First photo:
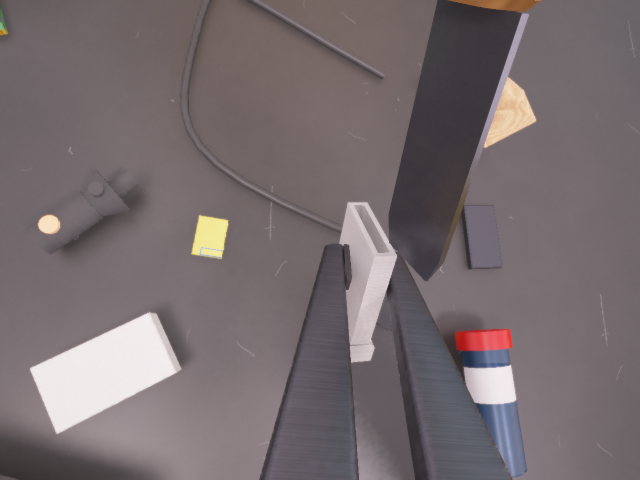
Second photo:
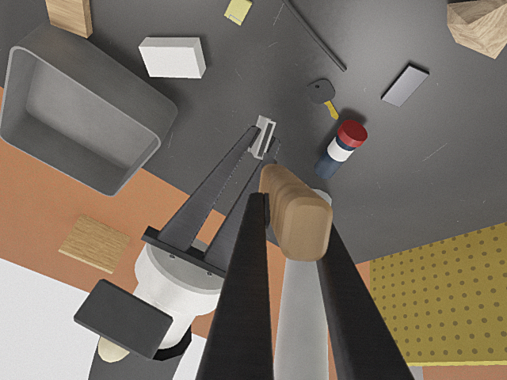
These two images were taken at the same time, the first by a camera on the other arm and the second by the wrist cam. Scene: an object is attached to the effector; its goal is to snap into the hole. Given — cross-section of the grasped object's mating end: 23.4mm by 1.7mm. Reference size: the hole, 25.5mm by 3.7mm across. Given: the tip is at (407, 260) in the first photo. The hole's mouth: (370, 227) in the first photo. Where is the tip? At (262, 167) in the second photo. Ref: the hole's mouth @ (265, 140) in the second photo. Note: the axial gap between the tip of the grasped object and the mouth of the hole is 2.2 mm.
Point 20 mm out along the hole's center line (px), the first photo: (385, 169)
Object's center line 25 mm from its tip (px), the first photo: (430, 178)
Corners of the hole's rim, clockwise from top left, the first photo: (353, 205), (364, 205), (390, 252), (378, 252)
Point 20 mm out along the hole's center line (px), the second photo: (268, 143)
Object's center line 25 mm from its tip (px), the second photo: (265, 172)
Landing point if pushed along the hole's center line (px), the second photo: (261, 166)
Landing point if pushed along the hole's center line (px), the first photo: (405, 266)

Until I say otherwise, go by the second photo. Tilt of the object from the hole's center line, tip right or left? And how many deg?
1 degree right

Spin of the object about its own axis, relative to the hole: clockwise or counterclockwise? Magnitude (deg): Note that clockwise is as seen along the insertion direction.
11 degrees counterclockwise

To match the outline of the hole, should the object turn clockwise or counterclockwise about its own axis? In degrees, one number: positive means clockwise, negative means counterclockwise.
11

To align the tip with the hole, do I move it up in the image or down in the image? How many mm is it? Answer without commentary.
19.4 mm up

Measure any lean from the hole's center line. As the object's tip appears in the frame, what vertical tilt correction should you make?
Tip tilted up

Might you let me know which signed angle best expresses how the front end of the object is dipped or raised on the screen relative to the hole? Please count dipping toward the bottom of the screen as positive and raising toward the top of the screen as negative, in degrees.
+3°
